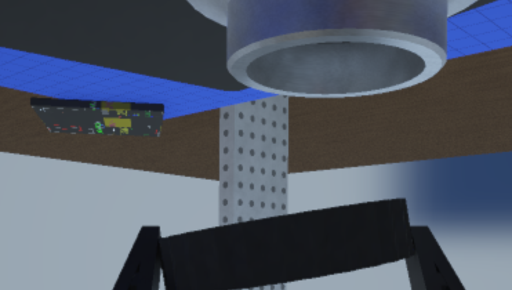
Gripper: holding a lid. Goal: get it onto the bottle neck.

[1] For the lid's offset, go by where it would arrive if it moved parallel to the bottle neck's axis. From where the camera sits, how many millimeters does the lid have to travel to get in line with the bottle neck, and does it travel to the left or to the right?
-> 12.2 mm, to the right

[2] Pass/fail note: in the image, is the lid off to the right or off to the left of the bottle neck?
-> Off to the left

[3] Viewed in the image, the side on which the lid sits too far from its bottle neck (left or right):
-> Left

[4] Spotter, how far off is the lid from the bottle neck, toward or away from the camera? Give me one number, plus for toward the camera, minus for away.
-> +3.2 mm

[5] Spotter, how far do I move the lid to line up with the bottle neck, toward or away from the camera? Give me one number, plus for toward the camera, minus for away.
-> -3.2 mm

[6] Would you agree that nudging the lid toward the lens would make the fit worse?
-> Yes

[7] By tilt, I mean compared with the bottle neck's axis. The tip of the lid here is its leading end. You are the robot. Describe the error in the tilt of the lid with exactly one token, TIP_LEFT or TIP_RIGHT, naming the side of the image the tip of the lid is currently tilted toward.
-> TIP_LEFT

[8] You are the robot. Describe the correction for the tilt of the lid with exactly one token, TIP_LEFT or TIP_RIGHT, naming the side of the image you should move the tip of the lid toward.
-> TIP_RIGHT

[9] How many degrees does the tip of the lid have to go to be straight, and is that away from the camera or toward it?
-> 2.0°, away from the camera
